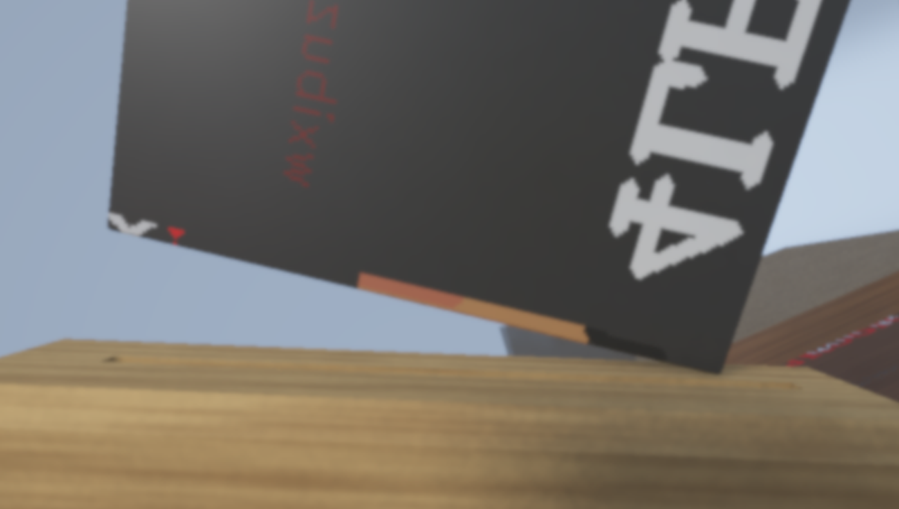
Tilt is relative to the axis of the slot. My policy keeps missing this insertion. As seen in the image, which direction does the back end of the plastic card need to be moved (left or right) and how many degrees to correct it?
Left, 10 degrees
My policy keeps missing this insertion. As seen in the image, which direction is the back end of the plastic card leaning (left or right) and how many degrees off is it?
Right, 10 degrees
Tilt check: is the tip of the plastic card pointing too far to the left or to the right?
left
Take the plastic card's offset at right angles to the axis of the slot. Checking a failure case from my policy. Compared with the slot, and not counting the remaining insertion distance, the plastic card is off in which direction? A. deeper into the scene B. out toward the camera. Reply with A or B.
A
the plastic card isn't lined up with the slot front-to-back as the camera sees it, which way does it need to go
forward, toward the camera
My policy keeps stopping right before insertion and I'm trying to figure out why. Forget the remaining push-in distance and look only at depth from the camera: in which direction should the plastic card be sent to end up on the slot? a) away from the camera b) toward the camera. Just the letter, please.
b
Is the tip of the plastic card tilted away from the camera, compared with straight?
Yes
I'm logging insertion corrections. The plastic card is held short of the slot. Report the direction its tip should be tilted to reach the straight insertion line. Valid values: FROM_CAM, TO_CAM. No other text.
TO_CAM
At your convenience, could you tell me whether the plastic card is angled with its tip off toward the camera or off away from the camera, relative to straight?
Away
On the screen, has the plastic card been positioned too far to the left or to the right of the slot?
It has been positioned too far to the left.
